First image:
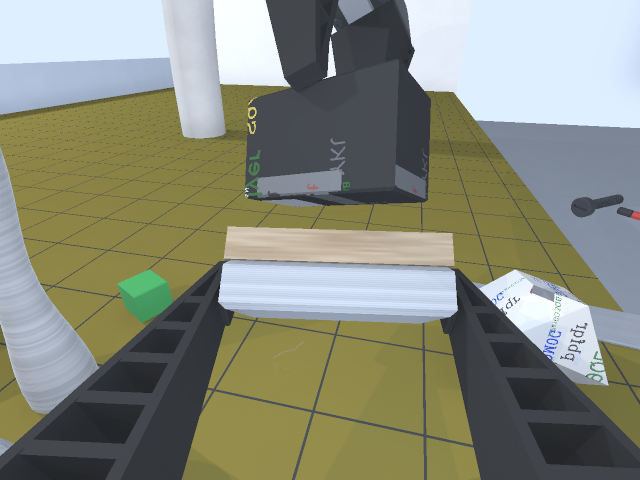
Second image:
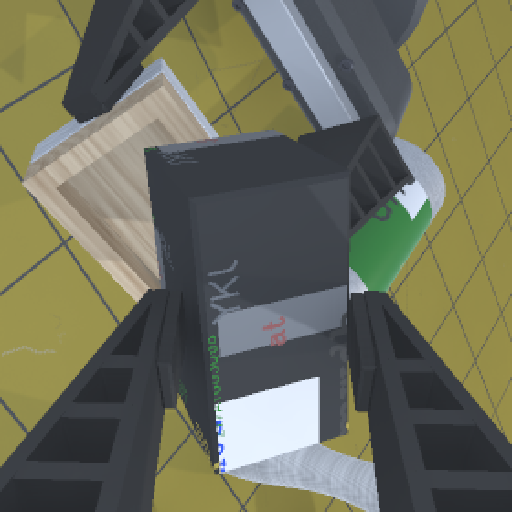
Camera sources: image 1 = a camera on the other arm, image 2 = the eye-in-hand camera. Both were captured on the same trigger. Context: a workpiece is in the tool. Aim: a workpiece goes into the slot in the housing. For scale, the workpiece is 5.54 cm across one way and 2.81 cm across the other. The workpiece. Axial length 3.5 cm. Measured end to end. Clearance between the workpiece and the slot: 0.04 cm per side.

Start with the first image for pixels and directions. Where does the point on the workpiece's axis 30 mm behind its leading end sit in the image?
[336, 112]
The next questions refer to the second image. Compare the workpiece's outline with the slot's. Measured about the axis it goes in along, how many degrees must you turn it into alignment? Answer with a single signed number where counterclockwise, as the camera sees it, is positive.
+31 degrees
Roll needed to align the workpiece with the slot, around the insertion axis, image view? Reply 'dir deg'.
ccw 31
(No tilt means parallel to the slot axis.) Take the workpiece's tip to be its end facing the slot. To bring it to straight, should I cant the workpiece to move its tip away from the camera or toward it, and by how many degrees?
Tip toward the camera, 8°
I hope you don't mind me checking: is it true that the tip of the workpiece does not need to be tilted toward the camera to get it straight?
No
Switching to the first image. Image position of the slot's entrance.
[338, 247]
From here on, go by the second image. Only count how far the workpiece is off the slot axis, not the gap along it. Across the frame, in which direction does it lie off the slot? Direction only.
right
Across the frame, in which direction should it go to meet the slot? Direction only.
left
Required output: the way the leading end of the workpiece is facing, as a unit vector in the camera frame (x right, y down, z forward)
[-0.33, -0.35, 0.88]
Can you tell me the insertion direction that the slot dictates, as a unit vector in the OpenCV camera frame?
[-0.12, -0.51, 0.85]
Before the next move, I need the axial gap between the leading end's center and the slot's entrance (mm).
14 mm
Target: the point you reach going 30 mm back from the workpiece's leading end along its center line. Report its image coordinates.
[269, 320]
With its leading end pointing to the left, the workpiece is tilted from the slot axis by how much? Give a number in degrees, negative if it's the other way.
+14
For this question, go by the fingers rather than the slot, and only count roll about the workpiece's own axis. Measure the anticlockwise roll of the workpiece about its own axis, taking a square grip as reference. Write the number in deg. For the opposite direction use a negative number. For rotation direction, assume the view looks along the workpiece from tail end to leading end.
+3
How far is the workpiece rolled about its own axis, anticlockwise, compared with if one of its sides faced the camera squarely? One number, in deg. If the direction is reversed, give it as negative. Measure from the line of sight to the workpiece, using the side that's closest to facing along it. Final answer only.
-31
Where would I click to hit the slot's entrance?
[179, 239]
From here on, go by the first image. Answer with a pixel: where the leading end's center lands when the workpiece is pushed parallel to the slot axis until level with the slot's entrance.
[332, 239]
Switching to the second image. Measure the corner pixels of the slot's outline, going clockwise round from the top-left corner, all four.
[55, 188], [157, 117], [286, 284], [196, 337]
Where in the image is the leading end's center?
[219, 257]
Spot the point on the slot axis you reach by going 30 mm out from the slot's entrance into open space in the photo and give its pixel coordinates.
[184, 315]
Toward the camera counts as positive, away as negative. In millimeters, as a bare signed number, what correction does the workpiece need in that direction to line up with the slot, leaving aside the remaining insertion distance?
-2
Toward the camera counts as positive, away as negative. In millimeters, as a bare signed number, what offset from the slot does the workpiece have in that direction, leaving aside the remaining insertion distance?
2
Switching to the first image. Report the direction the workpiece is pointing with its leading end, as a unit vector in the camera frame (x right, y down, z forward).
[-0.04, 1.00, -0.02]
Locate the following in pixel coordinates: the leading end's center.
[333, 200]
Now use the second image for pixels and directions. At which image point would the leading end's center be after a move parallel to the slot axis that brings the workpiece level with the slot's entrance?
[213, 226]
